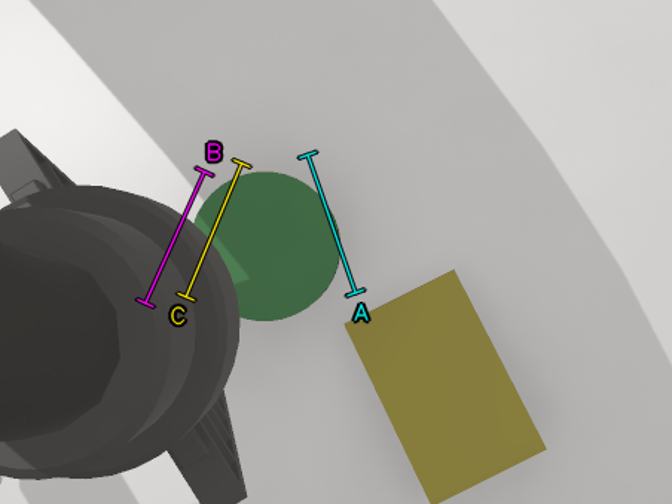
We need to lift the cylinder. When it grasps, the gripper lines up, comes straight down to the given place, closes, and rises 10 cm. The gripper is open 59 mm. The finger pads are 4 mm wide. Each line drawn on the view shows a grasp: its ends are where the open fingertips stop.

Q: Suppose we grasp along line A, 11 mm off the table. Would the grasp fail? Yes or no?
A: Yes
